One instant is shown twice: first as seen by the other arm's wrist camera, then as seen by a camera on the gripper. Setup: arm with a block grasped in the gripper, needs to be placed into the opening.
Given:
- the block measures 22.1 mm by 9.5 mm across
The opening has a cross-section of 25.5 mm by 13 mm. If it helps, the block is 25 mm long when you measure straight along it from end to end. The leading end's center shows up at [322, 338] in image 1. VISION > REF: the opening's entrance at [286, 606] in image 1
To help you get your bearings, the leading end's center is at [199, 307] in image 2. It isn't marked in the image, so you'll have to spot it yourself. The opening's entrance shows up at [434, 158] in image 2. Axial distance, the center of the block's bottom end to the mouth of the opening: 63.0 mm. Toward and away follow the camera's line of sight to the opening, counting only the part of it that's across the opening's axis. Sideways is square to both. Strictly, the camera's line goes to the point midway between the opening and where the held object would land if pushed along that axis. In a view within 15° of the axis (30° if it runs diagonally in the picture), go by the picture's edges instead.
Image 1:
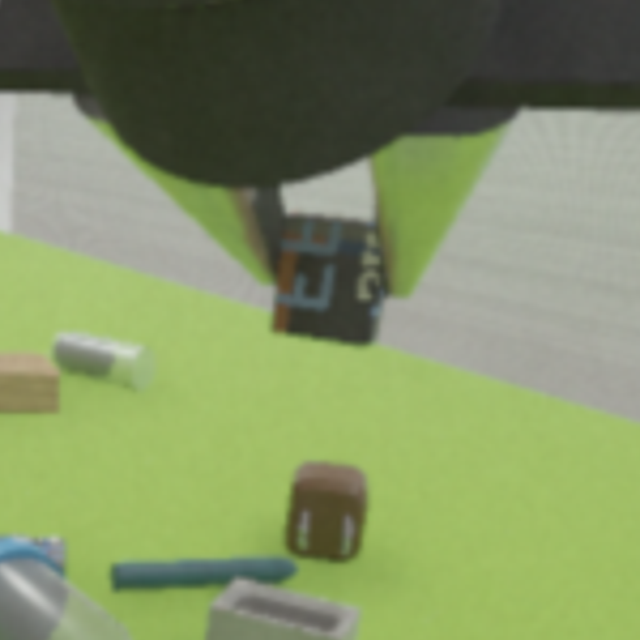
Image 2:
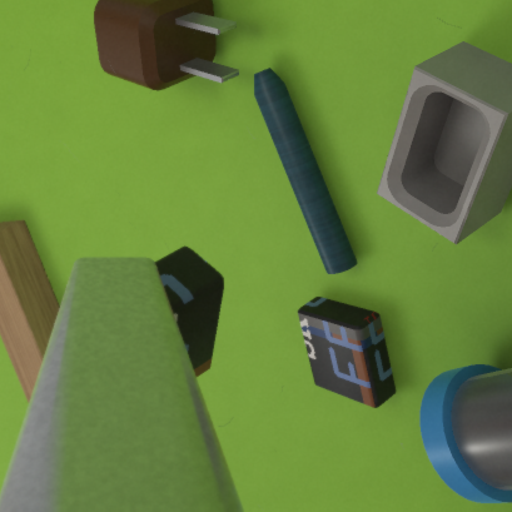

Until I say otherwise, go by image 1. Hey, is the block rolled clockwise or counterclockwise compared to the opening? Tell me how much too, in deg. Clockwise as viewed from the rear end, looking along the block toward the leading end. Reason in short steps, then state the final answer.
Across its leading end, its midline runs from [276, 331] to [370, 346]
Matched to the opening, that would run from [276, 331] to [370, 346]
So it's rolled about 0°
=> 0°
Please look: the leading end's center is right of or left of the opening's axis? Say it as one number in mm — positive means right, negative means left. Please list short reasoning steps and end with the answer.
Leading end at [322, 338], opening at [286, 606]
Gap along the axis ≈ 63.0 mm
Pushed straight in, it lands at [282, 605]
Its miss has a component of 3.9 px left
Scale that way ≈ 4.23 px/mm
Offset = 3.9 / 4.23 = 0.9 mm
=> -0.9
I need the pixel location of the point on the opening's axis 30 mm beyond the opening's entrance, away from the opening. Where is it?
[304, 486]
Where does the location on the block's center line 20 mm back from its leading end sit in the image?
[338, 240]
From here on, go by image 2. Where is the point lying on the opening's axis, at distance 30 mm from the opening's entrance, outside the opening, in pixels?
[335, 219]
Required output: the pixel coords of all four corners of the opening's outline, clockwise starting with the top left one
[423, 88], [484, 120], [445, 224], [391, 190]
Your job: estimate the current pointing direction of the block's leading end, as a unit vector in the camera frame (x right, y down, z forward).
[0.79, -0.35, 0.50]
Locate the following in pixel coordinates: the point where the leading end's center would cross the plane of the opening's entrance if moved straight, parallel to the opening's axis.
[433, 162]
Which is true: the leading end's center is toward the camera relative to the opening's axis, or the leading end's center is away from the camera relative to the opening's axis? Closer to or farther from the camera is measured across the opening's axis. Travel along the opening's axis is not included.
Away
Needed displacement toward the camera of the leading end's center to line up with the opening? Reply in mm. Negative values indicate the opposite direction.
0.8
